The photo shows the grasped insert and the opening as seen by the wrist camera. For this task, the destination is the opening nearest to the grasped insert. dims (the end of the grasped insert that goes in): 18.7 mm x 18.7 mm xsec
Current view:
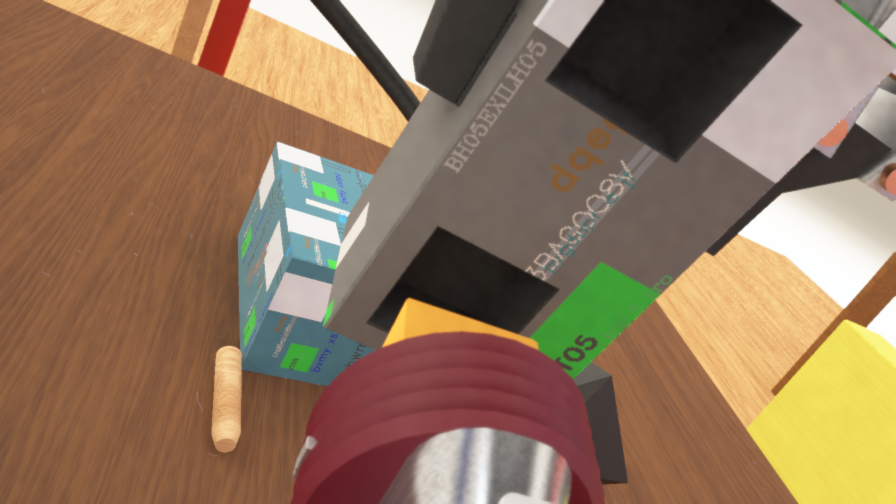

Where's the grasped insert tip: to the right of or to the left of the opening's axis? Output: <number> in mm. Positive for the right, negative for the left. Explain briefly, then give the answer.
Leading end at [445, 364], opening at [461, 306]
Gap along the axis ≈ 14.2 mm
Pushed straight in, it lands at [446, 299]
Its miss has a component of 15.0 px to the left
Scale that way ≈ 6.41 px/mm
Offset = 15.0 / 6.41 = 2.3 mm
Answer: -2.3

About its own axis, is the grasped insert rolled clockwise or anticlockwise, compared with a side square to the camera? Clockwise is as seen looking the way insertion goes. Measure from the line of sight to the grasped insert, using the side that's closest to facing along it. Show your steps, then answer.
Across its leading end, its midline runs from [385, 345] to [503, 382]
Square to the camera, that would run from [381, 363] to [509, 364]
So it's rolled about 23° clockwise
Answer: clockwise

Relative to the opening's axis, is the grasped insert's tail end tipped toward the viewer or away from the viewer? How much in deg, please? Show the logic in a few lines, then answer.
If it were straight, the grasped insert would be seen about 45° from end-on
It's seen about 44° from end-on
Its tail end leans 45 - 44 = 1° toward the viewer, so its leading end points away from the viewer
Answer: toward, 1°

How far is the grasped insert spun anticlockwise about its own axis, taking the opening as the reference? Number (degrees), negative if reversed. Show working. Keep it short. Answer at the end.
Across its leading end, its midline runs from [385, 345] to [503, 382]
Matched to the opening, that would run from [389, 338] to [498, 388]
So it's rolled about 8° anticlockwise
Answer: 8

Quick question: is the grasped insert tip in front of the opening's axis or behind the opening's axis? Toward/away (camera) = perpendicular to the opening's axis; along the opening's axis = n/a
in front

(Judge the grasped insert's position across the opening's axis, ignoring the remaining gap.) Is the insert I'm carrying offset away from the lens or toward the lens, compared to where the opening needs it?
It's offset toward the lens.

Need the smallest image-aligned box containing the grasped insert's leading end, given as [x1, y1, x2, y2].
[363, 298, 532, 421]

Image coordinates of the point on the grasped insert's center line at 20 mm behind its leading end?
[444, 486]

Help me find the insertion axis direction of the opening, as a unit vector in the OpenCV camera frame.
[0.00, -0.58, 0.81]

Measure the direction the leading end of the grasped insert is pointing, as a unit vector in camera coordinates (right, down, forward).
[0.00, -0.57, 0.82]

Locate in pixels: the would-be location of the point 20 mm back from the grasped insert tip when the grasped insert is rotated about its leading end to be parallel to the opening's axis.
[444, 487]
